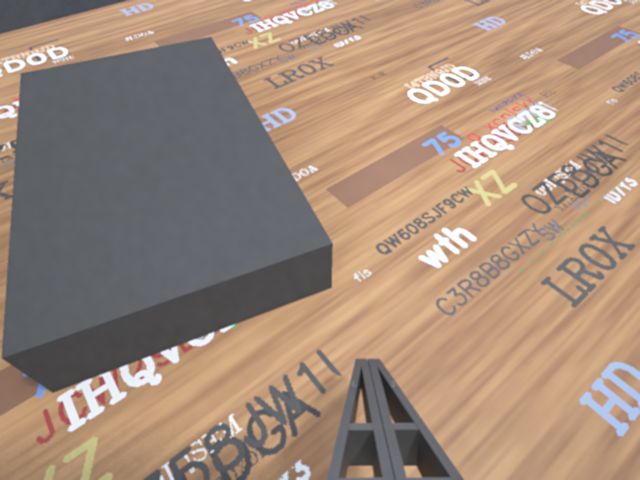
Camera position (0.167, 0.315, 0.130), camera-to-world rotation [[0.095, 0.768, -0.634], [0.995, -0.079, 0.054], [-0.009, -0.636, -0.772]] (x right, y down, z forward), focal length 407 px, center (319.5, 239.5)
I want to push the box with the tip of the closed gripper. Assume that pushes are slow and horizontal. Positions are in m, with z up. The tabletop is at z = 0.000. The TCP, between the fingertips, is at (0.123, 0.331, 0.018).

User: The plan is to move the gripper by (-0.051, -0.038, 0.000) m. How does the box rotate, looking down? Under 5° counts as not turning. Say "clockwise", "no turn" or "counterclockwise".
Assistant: no turn

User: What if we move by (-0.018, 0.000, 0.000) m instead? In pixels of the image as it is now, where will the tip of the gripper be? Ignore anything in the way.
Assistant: (357, 313)

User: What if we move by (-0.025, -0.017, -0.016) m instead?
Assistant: (304, 320)
